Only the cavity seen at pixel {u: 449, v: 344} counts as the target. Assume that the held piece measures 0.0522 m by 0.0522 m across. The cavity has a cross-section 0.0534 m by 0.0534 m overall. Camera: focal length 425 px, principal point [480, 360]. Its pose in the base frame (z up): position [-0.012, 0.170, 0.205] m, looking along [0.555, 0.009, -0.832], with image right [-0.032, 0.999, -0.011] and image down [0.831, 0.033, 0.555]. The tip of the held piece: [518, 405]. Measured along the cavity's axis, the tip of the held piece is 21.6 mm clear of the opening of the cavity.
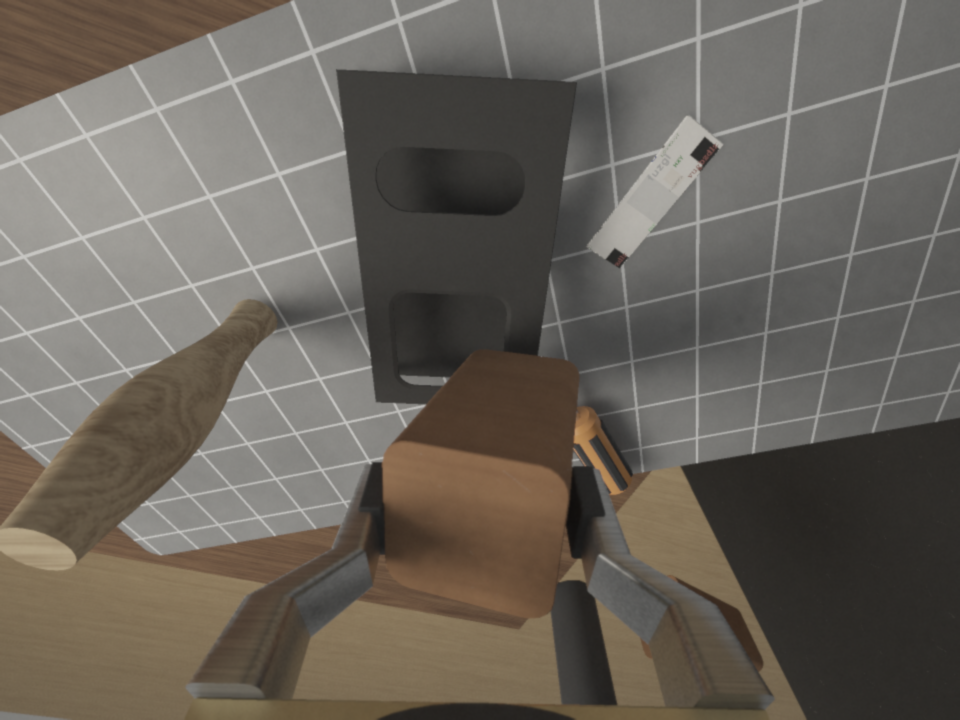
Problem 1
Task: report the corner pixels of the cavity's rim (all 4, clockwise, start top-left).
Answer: [391, 292], [508, 297], [500, 390], [398, 386]

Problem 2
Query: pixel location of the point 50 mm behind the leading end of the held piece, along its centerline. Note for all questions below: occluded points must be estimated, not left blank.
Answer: [496, 461]

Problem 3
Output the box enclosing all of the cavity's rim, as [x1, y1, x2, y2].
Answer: [391, 292, 508, 390]

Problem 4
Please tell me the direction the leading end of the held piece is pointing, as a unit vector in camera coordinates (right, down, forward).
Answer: [0.24, -0.31, 0.92]

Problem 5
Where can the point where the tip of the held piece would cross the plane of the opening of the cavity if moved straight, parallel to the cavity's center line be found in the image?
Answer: [516, 379]

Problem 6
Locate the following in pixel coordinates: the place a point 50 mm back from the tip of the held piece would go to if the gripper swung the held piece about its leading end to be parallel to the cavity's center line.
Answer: [527, 491]

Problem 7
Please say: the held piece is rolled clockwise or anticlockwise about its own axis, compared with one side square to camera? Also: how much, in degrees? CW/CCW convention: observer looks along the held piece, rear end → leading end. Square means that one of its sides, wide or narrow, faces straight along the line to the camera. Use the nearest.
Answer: anticlockwise, 15°

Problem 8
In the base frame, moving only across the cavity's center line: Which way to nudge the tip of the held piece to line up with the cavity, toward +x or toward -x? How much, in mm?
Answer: -x, 19.4 mm

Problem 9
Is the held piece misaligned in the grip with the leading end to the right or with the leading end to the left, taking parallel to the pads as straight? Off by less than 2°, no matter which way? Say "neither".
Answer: right

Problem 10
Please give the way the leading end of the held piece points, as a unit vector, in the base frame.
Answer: [0.25, 0.24, -0.94]

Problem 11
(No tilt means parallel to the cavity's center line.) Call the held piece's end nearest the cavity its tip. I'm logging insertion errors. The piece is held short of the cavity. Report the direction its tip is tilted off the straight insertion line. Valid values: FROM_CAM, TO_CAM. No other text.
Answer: FROM_CAM

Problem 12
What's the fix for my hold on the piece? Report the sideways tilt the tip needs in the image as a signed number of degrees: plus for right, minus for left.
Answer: -14°

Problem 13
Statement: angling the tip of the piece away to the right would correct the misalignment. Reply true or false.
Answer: false

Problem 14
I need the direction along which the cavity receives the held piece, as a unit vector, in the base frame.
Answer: [0.00, 0.00, -1.00]

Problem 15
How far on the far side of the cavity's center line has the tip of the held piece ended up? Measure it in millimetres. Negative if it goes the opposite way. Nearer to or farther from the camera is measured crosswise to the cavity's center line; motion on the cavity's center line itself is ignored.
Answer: 20.5

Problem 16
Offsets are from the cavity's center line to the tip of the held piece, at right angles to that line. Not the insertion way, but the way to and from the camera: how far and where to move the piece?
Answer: 20.5 mm closer to the camera

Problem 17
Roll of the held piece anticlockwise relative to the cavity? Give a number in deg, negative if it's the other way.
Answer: 1
